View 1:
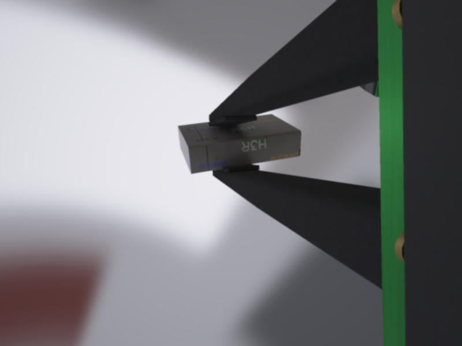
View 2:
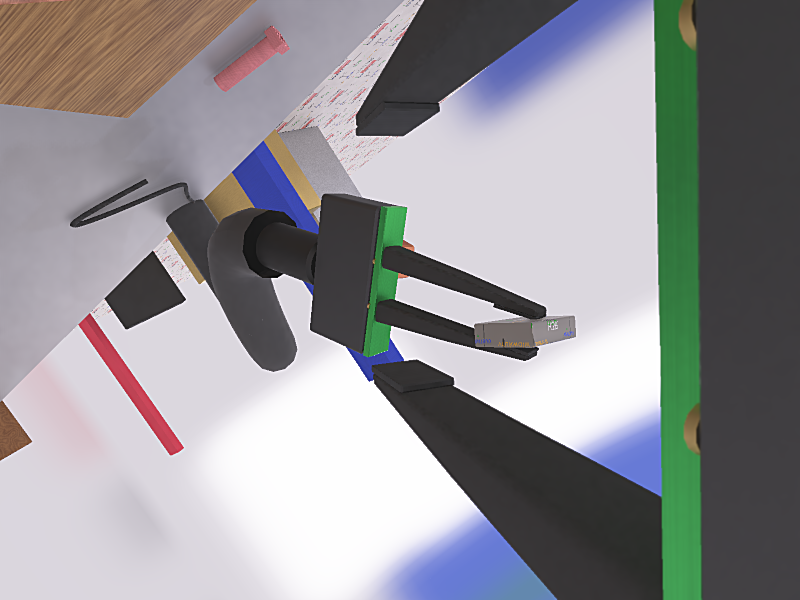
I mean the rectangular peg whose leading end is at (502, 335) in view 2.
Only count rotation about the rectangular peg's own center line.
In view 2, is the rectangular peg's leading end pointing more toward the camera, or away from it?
toward
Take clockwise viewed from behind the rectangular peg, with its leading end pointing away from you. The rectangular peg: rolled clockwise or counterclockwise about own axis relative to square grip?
clockwise
